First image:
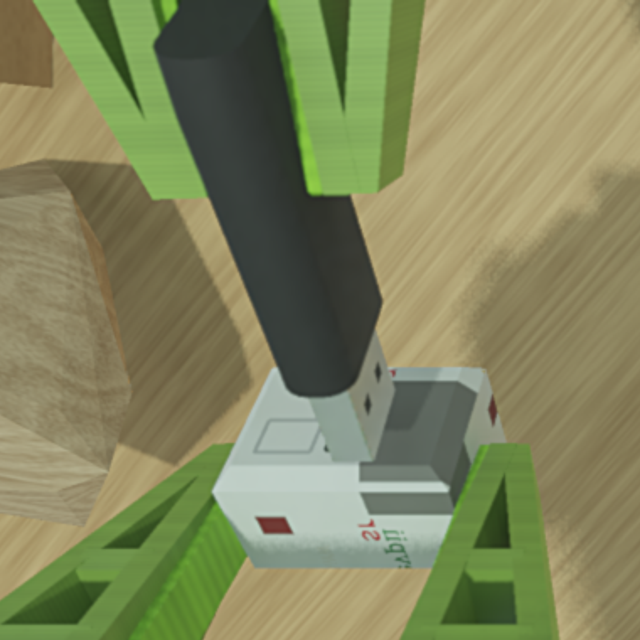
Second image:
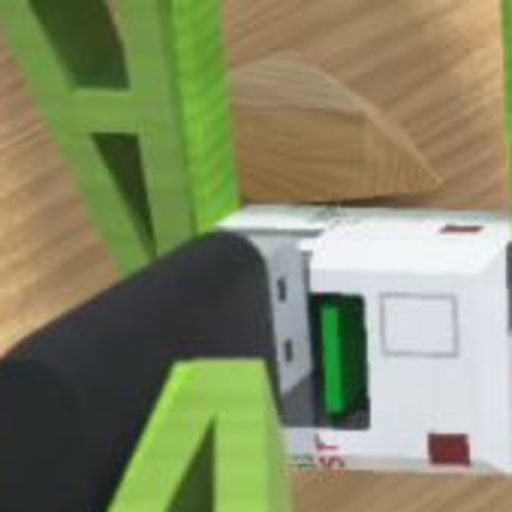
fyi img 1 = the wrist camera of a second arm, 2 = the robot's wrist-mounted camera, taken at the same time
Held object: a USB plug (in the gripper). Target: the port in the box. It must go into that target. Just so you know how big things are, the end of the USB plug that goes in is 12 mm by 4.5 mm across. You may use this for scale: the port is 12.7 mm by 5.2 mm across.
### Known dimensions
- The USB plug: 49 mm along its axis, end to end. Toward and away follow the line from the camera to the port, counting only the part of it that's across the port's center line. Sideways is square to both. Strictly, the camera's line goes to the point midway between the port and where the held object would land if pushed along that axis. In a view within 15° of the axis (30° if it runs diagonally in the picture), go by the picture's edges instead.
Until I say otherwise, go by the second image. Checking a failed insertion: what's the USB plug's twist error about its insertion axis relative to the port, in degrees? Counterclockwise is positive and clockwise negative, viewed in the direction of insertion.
3°
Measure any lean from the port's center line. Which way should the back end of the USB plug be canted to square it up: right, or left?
It should be canted right.
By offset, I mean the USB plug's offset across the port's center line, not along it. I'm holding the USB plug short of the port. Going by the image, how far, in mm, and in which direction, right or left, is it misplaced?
3.5 mm, left
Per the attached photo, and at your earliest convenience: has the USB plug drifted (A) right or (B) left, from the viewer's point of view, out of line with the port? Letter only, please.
B
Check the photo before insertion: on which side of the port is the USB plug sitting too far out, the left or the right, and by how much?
The left, 3.5 mm
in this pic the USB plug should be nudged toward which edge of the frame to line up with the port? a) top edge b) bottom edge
b
